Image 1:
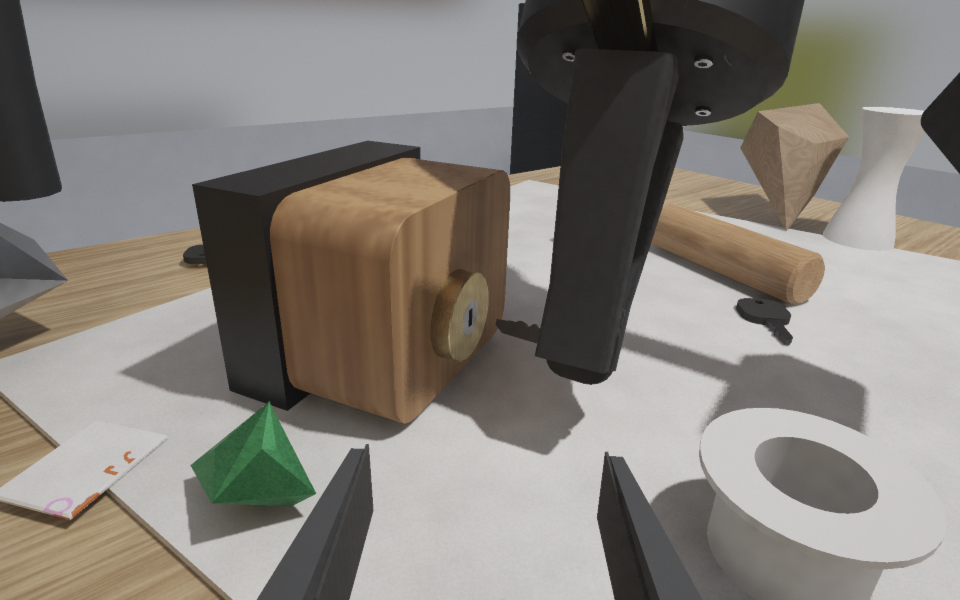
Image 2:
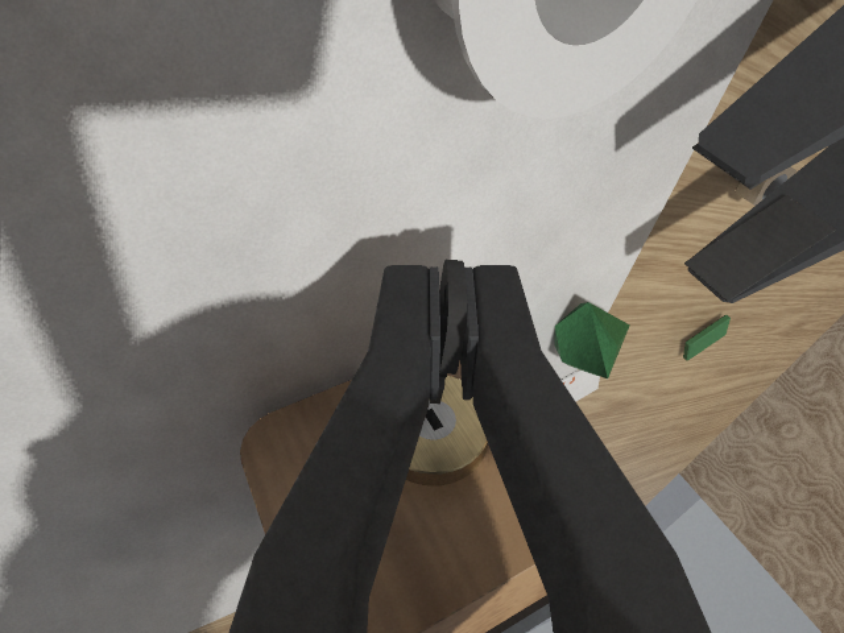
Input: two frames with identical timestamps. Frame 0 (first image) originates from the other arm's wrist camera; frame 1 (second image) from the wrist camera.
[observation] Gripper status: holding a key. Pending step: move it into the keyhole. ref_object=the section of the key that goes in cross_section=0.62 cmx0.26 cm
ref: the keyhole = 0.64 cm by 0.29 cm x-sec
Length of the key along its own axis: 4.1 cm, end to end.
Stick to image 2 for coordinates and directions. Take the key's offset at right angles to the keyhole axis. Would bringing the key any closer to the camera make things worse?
Yes
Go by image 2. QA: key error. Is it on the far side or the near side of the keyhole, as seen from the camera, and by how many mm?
Near side, 0.7 mm
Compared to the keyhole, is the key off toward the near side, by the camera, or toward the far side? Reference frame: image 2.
Toward the near side, 0.7 mm.
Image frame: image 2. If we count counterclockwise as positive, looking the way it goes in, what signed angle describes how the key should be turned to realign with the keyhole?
27.6°
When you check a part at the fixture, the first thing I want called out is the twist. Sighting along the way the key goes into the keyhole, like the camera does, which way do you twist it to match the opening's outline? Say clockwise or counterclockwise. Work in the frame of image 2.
counterclockwise
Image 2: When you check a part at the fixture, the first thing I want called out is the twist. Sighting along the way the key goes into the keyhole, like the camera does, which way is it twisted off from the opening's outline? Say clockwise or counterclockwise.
clockwise
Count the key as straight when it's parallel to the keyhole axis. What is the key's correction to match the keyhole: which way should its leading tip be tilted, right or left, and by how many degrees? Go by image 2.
Right, 5.1 degrees
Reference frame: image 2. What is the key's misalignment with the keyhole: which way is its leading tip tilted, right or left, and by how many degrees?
Left, 5.1 degrees
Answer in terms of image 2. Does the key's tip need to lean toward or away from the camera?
It needs to lean away from the camera.
